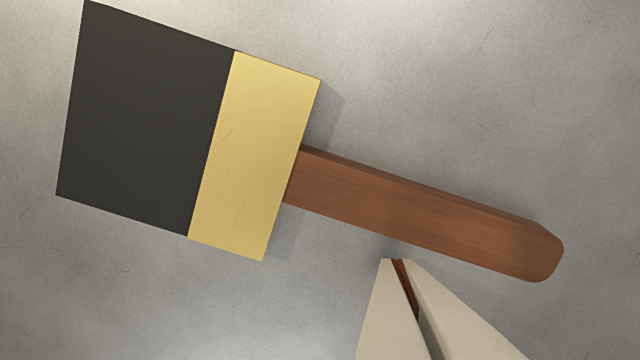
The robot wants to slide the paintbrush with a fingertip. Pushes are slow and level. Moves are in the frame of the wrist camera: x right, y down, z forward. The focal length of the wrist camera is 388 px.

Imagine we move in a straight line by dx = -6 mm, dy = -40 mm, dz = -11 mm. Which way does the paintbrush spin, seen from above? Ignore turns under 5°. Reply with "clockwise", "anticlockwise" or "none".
anticlockwise
